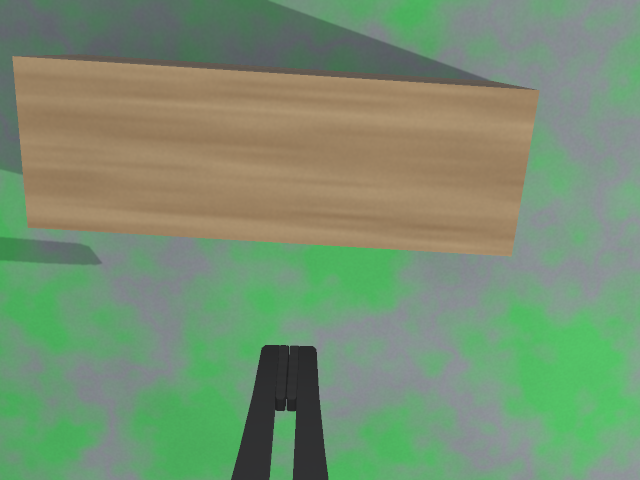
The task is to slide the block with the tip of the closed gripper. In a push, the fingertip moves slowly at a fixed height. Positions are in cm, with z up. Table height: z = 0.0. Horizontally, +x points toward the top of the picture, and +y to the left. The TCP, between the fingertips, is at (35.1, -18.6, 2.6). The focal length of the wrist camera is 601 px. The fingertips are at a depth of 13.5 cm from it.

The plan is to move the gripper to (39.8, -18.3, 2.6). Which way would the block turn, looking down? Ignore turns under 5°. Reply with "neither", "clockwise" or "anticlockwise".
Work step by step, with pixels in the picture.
The push goes from (289, 351) to (272, 140).
In the picture, it goes mostly up.
The center of mass is at (279, 148). Projected to the push's height, it's at (276, 156).
The push's line passes through the center of mass.
Pushing up, through the center of mass, slides it with almost no turn.
Answer: neither
